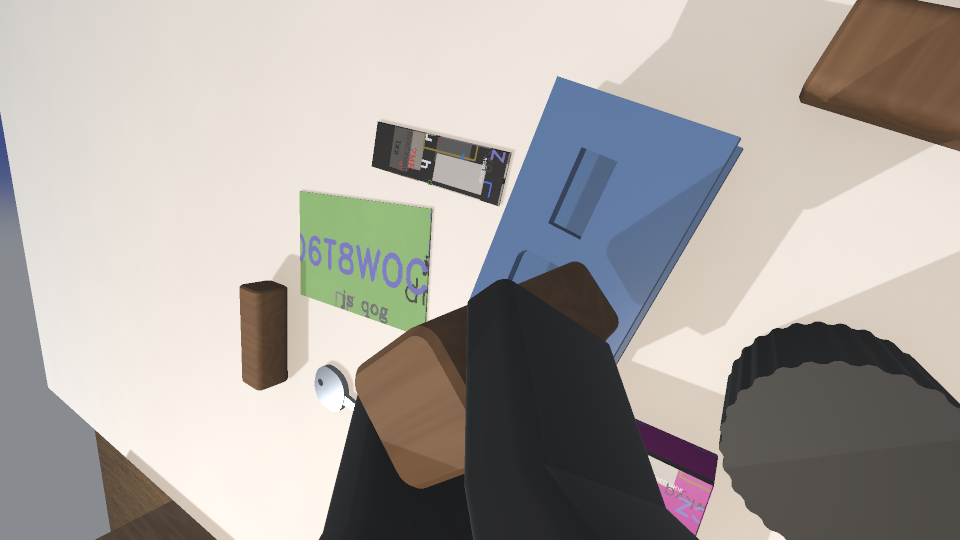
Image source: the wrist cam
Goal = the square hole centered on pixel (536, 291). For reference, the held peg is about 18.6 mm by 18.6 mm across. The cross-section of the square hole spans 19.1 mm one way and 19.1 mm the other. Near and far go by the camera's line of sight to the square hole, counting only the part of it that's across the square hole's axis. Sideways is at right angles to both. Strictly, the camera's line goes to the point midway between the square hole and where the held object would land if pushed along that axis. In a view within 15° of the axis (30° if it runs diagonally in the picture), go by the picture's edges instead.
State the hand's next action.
Twist the held peg 30.4 deg counterclockwise, as seen from its back end. Move the held peg 7.7 mm up in the image and 12.5 mm away from the camera. Then push it straight in.
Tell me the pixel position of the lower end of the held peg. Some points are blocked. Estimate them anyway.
[570, 308]
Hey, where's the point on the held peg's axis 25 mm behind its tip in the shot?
[523, 340]
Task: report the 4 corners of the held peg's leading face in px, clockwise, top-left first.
[526, 294], [579, 261], [619, 323], [561, 352]
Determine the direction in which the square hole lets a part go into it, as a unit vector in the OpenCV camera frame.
[0.55, -0.13, 0.83]
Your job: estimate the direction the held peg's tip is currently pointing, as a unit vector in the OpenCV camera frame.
[0.54, -0.16, 0.83]
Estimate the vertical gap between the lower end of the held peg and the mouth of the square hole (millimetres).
11.8
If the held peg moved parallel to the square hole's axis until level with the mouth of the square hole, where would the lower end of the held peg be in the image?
[587, 298]
